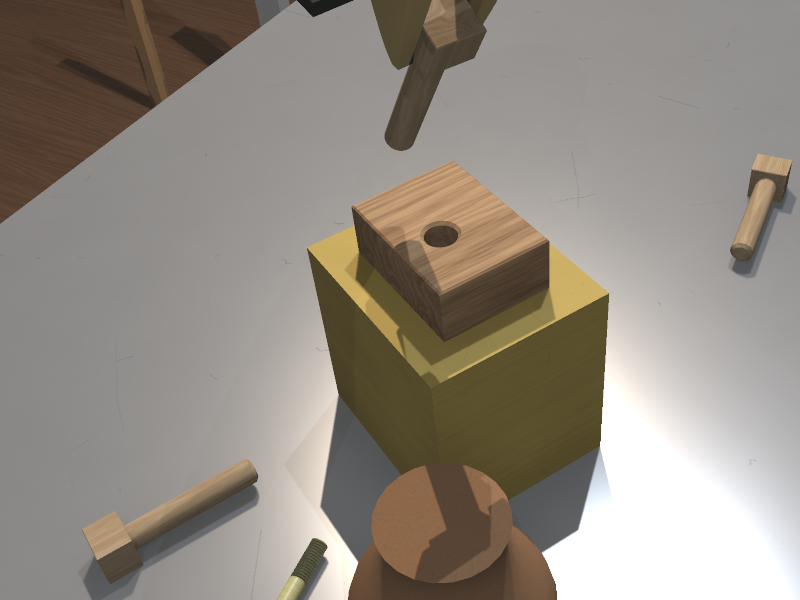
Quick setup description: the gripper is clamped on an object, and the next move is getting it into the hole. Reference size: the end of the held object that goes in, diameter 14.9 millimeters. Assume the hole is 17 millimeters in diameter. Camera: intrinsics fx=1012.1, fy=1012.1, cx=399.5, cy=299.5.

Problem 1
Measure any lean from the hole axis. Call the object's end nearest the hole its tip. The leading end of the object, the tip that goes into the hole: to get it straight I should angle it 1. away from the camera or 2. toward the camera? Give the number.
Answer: 2
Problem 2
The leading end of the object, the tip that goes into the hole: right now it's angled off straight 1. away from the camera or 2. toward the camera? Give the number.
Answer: 1
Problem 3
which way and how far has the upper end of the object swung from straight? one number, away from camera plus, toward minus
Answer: -27°
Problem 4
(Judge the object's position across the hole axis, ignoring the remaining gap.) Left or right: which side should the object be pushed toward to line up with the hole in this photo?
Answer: right
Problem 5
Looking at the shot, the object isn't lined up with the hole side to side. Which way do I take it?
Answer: Right
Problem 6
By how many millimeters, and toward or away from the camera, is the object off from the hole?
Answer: 24.3 mm away from the camera.
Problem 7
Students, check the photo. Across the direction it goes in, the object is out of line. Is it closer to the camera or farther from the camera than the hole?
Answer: Farther
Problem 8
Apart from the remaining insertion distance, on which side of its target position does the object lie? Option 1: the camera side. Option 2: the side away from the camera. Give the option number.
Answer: 2
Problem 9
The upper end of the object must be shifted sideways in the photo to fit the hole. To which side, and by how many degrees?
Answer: Left, 15°
